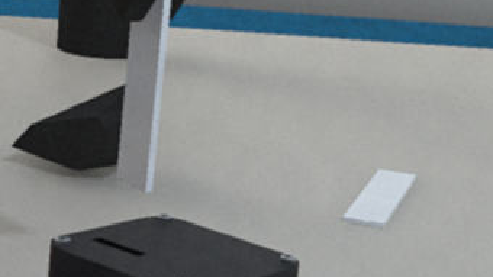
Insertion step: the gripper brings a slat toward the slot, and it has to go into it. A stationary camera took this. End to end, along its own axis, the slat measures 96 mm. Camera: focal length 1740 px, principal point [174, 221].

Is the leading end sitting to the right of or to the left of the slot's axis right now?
right

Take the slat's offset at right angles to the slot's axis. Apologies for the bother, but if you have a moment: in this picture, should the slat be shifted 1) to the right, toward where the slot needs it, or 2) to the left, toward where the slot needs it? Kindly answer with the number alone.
2

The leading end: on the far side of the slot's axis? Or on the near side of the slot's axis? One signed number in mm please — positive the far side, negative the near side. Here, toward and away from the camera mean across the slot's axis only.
-0.4

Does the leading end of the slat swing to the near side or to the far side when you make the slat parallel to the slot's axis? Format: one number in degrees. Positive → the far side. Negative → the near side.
0

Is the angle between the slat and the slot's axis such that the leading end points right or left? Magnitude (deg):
0 degrees

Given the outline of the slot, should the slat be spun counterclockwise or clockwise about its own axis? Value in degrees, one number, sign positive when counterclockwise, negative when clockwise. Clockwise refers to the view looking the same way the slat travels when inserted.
18
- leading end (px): [134, 185]
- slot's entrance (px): [118, 246]
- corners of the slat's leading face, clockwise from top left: [116, 177], [122, 177], [152, 192], [145, 193]
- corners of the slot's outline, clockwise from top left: [90, 239], [100, 237], [147, 254], [137, 256]
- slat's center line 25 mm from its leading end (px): [141, 106]
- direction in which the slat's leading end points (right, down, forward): [-0.10, 0.96, 0.28]
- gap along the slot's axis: 20.4 mm
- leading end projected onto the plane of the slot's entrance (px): [128, 248]
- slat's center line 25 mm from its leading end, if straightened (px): [141, 106]
